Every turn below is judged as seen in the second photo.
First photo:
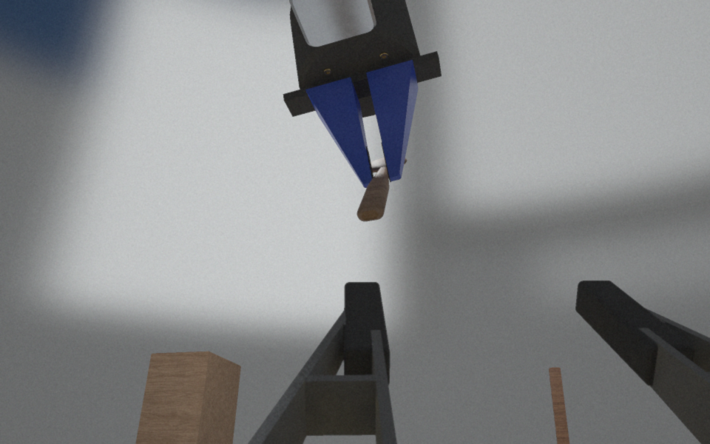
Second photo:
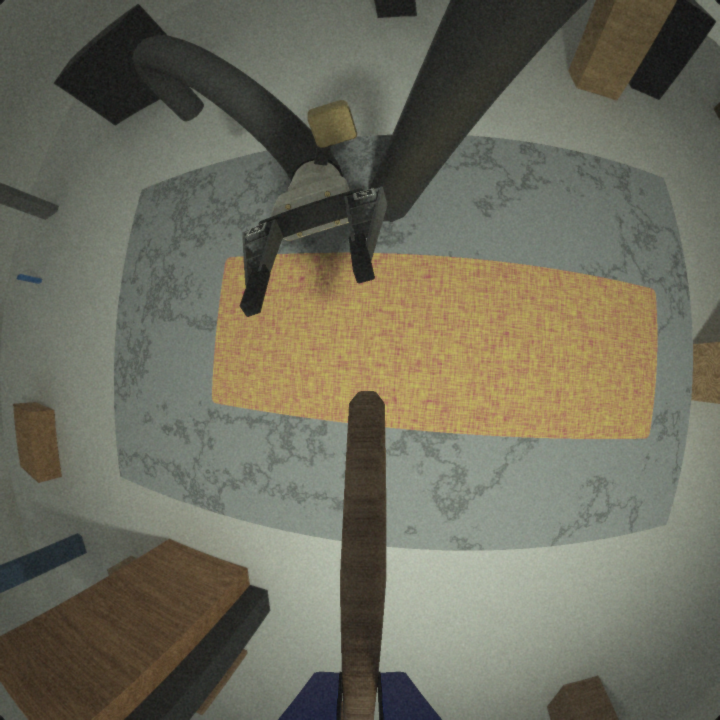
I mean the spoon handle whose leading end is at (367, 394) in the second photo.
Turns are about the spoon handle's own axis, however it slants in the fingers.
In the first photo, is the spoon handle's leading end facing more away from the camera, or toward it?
toward
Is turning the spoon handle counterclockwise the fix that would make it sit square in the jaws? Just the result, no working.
no
